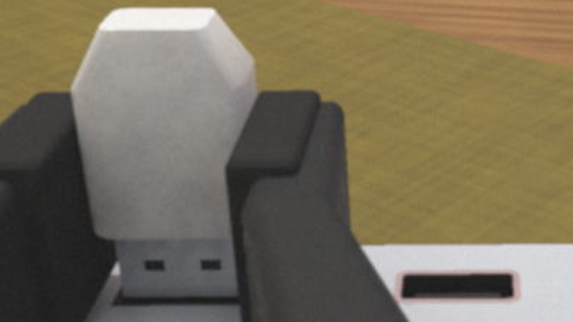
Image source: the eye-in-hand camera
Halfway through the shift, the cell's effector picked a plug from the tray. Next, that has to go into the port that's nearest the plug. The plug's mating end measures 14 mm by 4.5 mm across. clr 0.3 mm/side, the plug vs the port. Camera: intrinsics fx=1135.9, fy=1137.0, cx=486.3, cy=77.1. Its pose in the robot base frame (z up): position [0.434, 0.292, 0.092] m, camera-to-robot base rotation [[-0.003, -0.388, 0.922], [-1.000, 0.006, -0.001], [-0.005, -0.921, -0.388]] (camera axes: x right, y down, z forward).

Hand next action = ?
It's lined up and straight, so push it straight in.
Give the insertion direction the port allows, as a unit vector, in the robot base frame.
[0.00, 0.00, -1.00]
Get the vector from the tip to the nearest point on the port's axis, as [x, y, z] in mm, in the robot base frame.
[0.1, -0.1, 0.0]
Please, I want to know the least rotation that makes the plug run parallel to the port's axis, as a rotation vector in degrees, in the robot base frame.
[0, 0, 0]
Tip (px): (191, 287)
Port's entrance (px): (192, 288)
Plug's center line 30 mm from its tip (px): (160, 36)
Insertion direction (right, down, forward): [0.01, 0.92, 0.39]
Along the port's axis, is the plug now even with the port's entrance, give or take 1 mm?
Yes
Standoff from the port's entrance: 0.2 mm
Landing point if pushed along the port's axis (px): (192, 288)
